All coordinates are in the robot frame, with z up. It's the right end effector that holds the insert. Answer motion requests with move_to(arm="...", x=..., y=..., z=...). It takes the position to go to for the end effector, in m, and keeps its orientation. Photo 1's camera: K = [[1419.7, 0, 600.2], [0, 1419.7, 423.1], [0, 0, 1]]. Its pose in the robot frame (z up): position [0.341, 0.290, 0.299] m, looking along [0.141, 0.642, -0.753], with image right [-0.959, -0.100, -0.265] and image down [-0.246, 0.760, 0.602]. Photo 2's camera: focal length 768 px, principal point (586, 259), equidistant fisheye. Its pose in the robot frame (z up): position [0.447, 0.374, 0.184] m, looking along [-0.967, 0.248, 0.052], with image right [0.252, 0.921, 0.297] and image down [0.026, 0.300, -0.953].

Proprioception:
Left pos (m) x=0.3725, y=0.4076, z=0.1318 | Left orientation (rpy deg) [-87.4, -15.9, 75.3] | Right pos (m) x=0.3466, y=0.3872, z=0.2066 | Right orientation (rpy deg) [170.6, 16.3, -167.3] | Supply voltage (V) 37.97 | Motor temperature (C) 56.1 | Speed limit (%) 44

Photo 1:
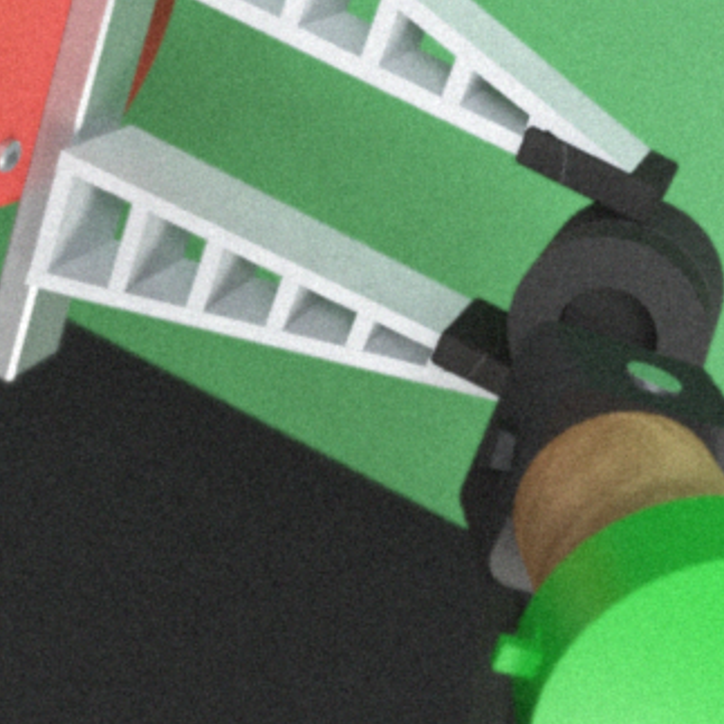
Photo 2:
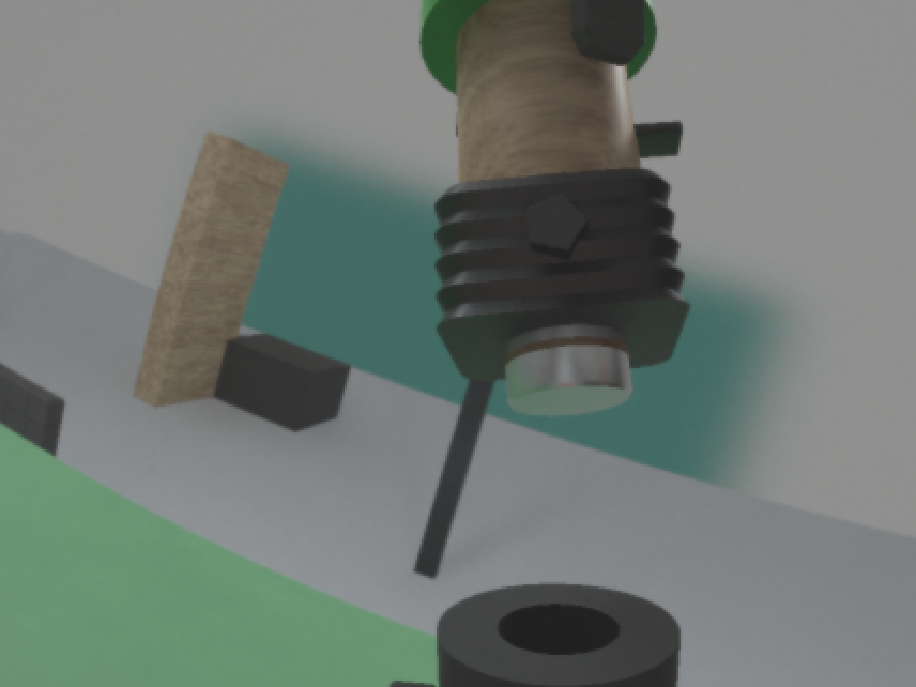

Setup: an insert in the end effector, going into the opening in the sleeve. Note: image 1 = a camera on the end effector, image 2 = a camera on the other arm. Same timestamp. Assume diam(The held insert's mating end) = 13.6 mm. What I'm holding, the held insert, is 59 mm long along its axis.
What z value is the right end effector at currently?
0.2066
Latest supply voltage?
37.97 V
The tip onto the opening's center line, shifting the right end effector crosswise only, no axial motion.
move_to(arm="right", x=0.3477, y=0.3862, z=0.2064)
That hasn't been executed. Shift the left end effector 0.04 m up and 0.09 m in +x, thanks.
move_to(arm="left", x=0.4625, y=0.4076, z=0.1718)
